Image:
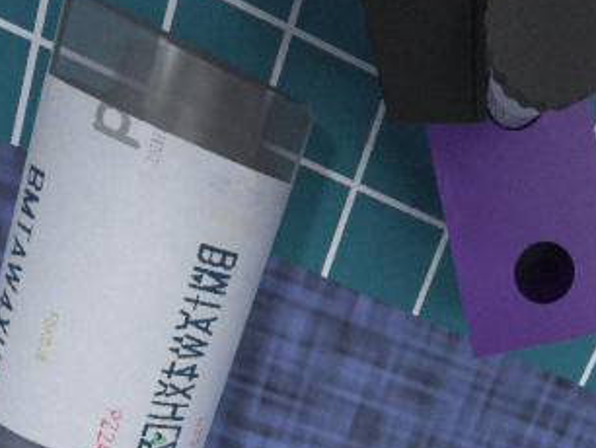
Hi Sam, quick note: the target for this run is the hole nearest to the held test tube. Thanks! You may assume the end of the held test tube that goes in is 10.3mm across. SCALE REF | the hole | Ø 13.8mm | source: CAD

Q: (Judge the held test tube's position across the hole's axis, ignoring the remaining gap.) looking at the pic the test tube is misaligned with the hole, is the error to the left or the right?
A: to the left
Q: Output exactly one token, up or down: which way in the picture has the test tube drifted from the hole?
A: down
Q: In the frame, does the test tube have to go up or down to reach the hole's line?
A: It has to go up in the frame.
